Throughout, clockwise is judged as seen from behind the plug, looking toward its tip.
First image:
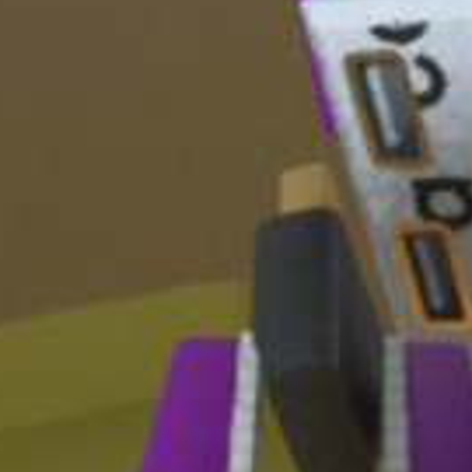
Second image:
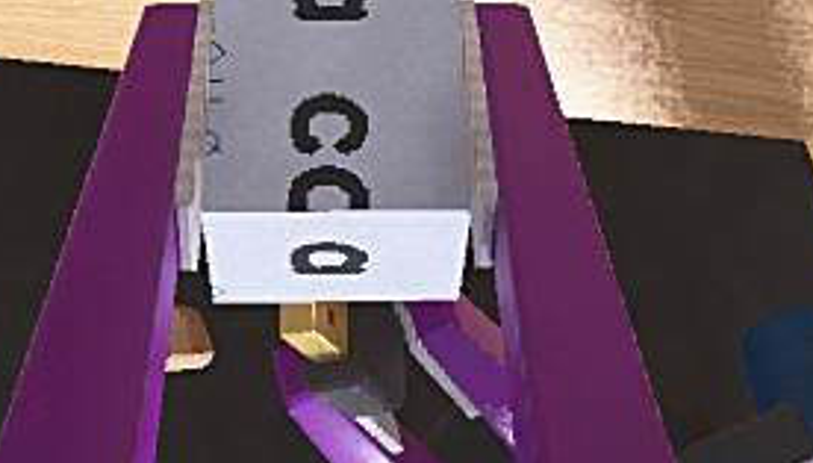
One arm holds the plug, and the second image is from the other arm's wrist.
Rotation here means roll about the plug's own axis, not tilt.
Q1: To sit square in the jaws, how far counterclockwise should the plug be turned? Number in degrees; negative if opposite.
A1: -17

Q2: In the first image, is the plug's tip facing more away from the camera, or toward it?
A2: away

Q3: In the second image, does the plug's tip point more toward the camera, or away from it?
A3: toward
